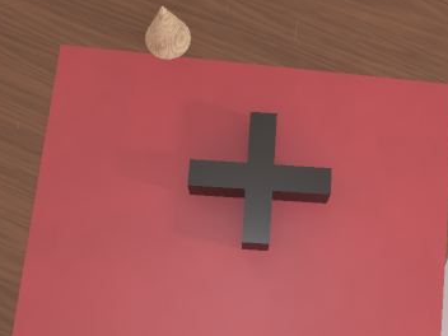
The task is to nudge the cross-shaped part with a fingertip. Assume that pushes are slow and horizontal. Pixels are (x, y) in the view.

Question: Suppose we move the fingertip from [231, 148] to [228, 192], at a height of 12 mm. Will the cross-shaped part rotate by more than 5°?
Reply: Yes.
